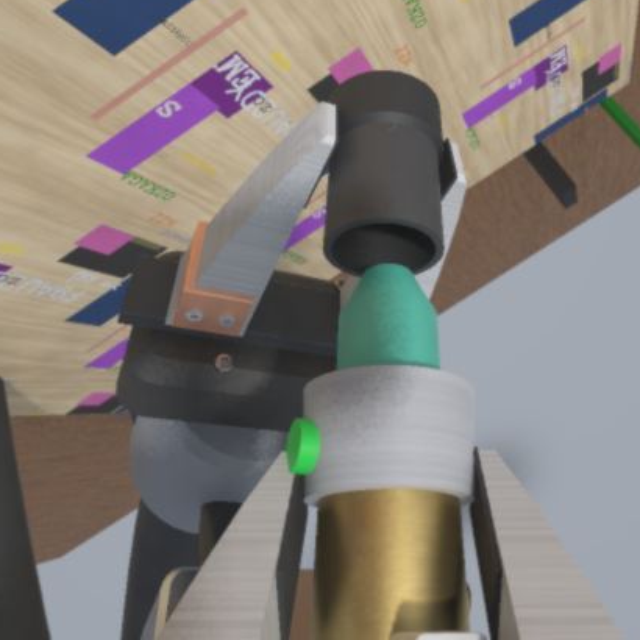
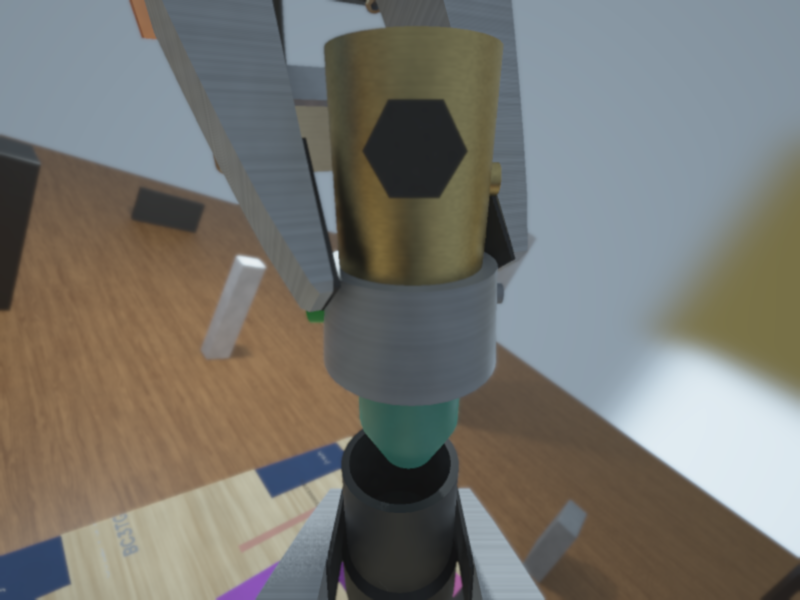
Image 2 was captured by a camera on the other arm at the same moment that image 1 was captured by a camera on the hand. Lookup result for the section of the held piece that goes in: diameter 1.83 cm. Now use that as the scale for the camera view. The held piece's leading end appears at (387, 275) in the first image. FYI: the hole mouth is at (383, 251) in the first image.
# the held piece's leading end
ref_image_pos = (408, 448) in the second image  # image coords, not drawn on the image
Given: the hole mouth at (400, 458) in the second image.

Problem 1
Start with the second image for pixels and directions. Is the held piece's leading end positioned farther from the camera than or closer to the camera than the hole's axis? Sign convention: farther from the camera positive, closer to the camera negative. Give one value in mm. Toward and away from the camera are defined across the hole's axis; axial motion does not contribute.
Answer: -1.5

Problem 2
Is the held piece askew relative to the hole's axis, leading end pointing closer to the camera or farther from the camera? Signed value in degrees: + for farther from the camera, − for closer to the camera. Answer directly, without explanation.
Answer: 0.0

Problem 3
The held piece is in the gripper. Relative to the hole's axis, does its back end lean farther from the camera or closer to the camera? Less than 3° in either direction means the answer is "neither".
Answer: neither

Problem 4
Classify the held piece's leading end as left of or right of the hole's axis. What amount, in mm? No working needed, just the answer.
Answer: right, 1.6 mm

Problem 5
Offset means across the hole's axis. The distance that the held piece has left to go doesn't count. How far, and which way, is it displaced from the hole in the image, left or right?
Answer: 1.6 mm right
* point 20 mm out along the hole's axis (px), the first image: (383, 350)
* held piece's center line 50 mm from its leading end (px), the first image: (389, 592)
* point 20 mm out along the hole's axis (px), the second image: (400, 377)
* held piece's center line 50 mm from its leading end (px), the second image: (411, 183)
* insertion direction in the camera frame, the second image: [0.00, 0.92, 0.40]
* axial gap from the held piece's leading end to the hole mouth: 4.3 mm
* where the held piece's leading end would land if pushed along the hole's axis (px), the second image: (407, 464)
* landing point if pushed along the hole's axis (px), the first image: (387, 256)

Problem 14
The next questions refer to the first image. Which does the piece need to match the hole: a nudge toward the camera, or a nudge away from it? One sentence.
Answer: It needs a nudge toward the camera.

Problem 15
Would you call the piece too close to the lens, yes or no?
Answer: No
